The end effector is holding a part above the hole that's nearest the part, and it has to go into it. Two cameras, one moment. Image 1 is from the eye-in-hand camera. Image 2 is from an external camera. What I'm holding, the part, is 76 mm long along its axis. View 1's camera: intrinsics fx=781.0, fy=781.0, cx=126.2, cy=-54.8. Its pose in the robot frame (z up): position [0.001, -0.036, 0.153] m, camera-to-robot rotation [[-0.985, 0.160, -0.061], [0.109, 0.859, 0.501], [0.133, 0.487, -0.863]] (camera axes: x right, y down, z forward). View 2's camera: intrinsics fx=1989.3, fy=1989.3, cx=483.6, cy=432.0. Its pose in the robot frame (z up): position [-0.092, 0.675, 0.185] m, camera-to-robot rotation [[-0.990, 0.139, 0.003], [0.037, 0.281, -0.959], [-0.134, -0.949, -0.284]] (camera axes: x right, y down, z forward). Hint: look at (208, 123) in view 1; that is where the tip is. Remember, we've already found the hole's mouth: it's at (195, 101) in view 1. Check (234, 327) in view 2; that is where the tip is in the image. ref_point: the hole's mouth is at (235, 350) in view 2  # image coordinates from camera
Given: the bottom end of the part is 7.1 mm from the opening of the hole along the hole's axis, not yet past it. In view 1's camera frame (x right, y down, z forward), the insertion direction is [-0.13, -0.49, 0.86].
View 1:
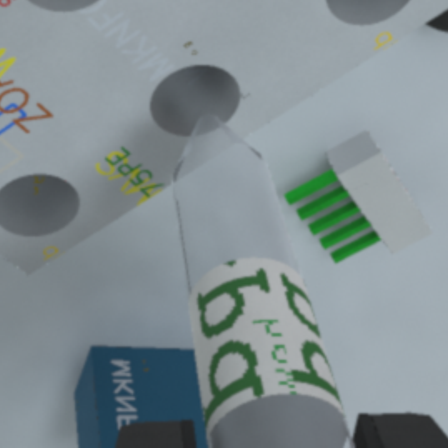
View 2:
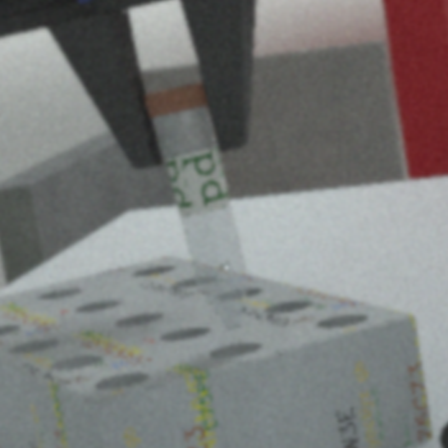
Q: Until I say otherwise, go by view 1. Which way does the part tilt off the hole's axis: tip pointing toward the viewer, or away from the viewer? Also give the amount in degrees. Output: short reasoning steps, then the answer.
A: Tip at (208, 123)
50 mm back along its center line: (266, 387)
If it were straight, that would be at (298, 399)
The difference has a component of 18.3 px toward the viewer
At about 4.55 px/mm, that's 18.3 / 4.55 = 4.0 mm
Its rear end leans asin(4.0 / 50) = 5° that way, so its tip points away from the viewer
=> 5° away

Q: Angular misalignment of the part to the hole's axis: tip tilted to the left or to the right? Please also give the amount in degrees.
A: 4° right
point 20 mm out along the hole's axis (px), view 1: (220, 181)
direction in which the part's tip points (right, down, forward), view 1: [-0.05, -0.44, 0.90]
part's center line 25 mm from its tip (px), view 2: (215, 250)
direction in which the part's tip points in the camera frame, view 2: [0.21, 0.95, 0.22]
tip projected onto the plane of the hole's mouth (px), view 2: (238, 349)
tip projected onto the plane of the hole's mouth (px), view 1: (199, 97)
